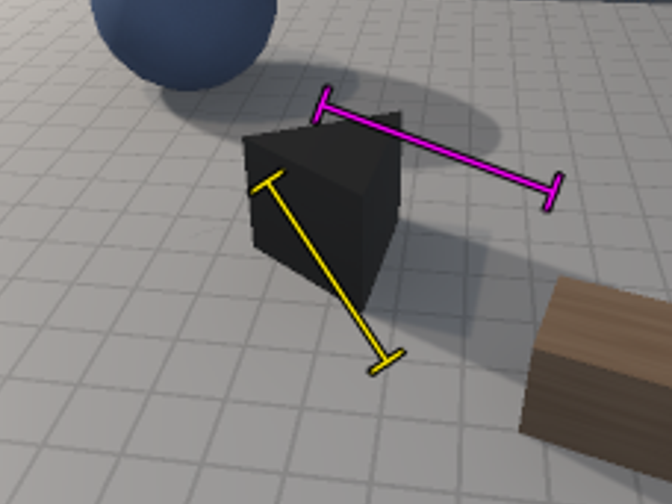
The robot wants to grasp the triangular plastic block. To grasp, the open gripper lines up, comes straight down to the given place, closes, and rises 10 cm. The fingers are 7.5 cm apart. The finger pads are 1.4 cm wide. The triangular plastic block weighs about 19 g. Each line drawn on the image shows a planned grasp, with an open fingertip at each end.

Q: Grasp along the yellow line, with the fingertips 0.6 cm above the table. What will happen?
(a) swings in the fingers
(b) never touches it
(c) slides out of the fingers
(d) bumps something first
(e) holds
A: e
